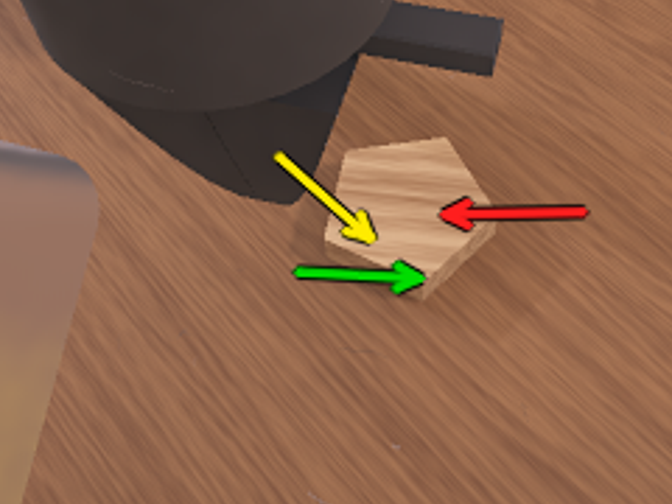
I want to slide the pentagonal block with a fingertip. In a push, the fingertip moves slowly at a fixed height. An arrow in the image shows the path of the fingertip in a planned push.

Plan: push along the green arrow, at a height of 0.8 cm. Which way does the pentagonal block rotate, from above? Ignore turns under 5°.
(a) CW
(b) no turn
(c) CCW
c
